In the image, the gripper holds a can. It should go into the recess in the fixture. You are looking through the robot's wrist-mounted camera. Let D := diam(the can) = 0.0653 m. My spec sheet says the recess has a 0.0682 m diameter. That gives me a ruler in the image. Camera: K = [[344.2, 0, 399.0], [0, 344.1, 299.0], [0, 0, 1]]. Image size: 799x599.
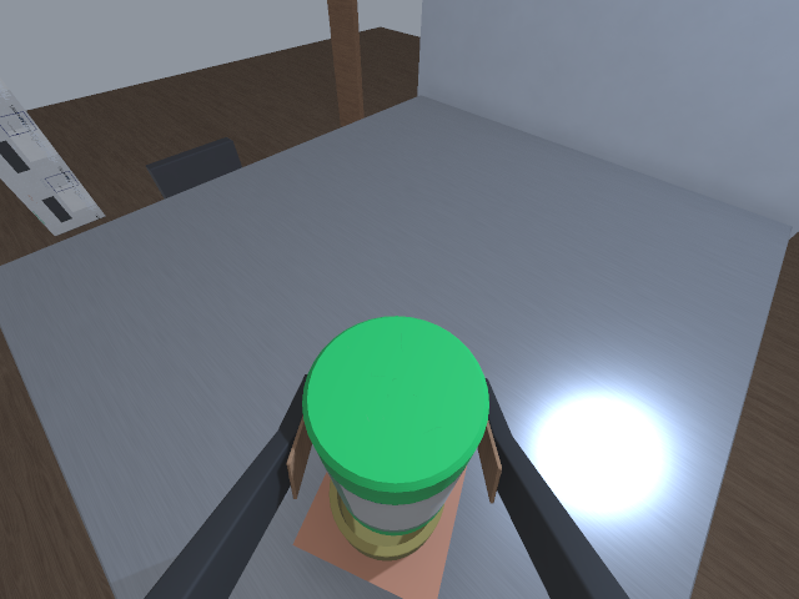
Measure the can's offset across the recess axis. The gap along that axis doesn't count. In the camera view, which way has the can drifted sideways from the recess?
To the right
